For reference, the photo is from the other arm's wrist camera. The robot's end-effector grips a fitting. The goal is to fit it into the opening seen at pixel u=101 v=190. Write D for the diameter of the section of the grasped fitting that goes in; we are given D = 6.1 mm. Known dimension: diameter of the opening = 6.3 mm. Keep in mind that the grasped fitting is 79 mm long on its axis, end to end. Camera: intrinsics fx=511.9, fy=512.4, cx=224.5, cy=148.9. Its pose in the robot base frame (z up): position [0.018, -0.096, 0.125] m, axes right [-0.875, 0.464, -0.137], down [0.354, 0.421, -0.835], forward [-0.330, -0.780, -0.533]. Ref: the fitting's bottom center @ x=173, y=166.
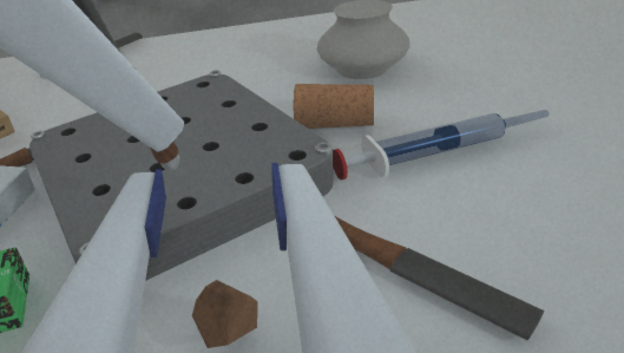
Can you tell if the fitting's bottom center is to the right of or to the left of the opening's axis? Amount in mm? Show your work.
Bottom at x=173, y=166, opening at x=101, y=190
Gap along the axis ≈ 22.6 mm
Pushed straight in, it lands at x=186, y=221
Its miss has a component of 72.7 px to the right
Scale that way ≈ 2.88 px/mm
Offset = 72.7 / 2.88 = 25.2 mm
Final answer: 25.2 mm right
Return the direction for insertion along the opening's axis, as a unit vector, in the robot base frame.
[0.00, 0.00, -1.00]
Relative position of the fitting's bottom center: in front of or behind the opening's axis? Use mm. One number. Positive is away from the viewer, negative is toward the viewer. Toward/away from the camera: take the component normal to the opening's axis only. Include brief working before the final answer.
Bottom at x=173, y=166, opening at x=101, y=190
Gap along the axis ≈ 22.6 mm
Pushed straight in, it lands at x=186, y=221
Its miss has a component of 54.9 px toward the viewer
Scale that way ≈ 1.67 px/mm
Offset = 54.9 / 1.67 = 32.9 mm
Final answer: -32.9
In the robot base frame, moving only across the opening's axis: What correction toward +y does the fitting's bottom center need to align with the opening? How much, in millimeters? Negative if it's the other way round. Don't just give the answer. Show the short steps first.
Move to the right ≈ -25.2 mm, along [-0.98, 0.18, 0.00]
Move away from the viewer ≈ 32.8 mm, along [-0.18, -0.98, 0.00]
y: -25.2 × 0.18 + 32.8 × -0.98 = -36.7 mm
Final answer: -36.7
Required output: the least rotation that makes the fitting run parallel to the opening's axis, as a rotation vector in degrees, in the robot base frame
[16, -15, 0]
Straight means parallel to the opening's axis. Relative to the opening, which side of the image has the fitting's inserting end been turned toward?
Right
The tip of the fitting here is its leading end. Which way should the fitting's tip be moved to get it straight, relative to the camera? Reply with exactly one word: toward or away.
toward
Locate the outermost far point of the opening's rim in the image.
x=100, y=185
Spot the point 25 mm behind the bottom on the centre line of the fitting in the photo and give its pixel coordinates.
x=145, y=115
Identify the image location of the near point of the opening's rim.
x=102, y=194
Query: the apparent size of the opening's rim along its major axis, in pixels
17
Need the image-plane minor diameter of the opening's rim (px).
9
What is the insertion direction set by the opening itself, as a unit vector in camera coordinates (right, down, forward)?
[0.14, 0.84, 0.53]
